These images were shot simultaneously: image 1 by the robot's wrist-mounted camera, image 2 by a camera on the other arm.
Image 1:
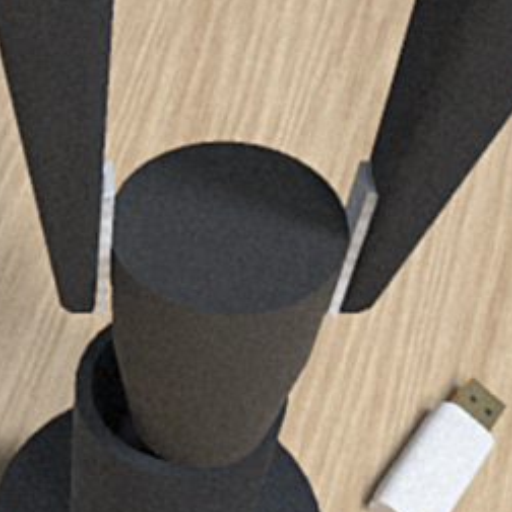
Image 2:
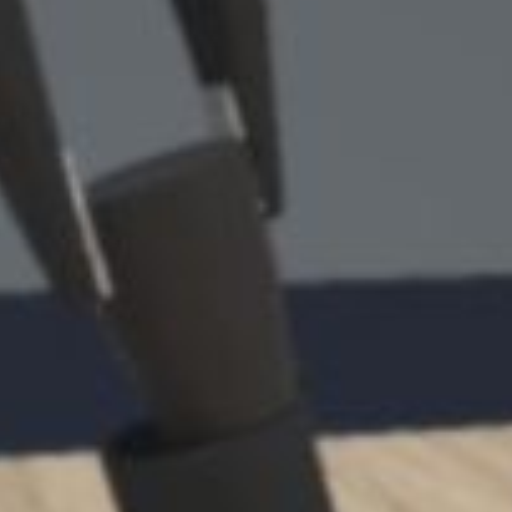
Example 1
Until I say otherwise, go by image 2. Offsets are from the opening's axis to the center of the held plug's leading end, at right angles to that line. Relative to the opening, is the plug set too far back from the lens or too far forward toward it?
Too far forward toward the lens, 3 mm.
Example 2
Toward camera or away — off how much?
3 mm toward the camera.
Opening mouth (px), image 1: (181, 386)
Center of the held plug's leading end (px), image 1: (200, 411)
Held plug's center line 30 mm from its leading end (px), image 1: (222, 261)
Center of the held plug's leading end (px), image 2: (230, 414)
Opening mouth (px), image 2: (199, 422)
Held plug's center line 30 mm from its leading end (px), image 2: (162, 213)
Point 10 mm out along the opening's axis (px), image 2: (179, 357)
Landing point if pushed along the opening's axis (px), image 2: (231, 418)
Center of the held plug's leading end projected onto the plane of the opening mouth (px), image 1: (199, 413)
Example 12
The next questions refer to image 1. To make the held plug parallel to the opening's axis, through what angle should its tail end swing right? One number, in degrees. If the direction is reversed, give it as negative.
+2
